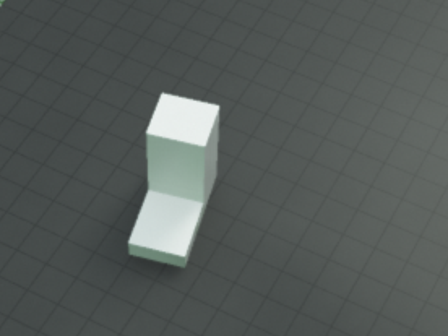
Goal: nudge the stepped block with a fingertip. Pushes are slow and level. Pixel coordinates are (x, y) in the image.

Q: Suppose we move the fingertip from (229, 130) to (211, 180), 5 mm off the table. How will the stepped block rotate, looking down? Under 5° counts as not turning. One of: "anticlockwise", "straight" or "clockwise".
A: clockwise
